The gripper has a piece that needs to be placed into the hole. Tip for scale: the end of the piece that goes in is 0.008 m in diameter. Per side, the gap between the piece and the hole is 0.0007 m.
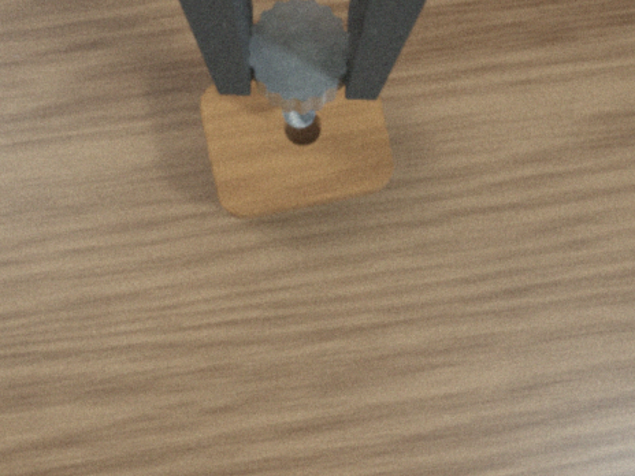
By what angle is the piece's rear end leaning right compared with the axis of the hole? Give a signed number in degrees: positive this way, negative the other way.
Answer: -1
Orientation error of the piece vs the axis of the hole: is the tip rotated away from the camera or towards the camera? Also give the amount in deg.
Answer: 0 degrees
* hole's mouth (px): (302, 126)
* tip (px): (298, 111)
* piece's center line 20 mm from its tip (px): (299, 78)
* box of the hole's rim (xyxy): [283, 108, 321, 145]
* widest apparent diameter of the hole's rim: 38 px
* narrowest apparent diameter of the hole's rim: 37 px
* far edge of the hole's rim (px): (303, 108)
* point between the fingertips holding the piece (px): (299, 57)
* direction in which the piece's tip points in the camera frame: [-0.01, 0.00, 1.00]
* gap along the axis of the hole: 9 mm
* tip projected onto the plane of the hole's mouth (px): (298, 124)
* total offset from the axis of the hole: 1 mm
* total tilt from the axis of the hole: 1 degree
